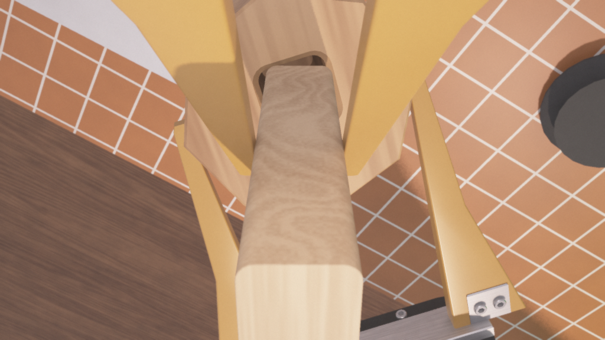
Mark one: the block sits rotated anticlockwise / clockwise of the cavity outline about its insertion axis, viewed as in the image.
clockwise

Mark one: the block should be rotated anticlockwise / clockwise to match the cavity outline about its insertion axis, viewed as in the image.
anticlockwise

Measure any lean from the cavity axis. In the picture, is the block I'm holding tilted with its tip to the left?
No
